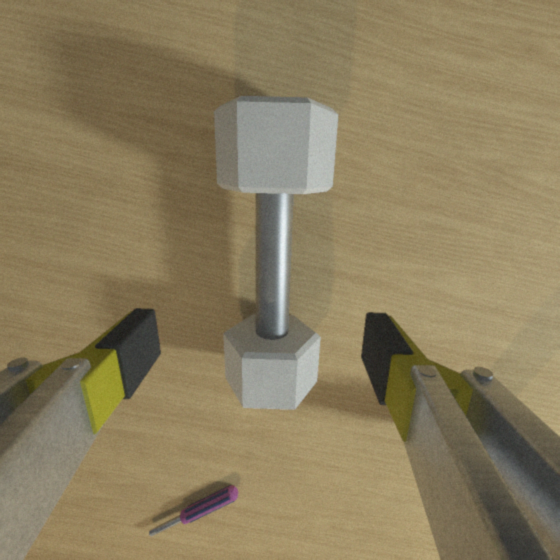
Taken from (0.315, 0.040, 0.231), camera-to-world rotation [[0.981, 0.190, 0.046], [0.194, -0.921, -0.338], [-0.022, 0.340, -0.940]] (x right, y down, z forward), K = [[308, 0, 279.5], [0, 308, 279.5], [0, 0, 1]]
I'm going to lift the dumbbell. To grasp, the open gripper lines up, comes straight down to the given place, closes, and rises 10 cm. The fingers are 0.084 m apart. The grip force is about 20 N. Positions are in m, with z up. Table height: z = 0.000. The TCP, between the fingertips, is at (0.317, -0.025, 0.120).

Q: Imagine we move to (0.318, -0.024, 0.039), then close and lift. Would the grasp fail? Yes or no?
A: Yes

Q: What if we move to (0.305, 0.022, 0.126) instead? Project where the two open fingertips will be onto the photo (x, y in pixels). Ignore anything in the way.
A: (125, 214) and (373, 217)

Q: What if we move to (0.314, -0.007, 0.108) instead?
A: (166, 281) and (362, 284)

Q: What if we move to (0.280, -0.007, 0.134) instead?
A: (39, 288) and (282, 291)

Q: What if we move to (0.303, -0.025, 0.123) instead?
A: (120, 329) and (329, 333)
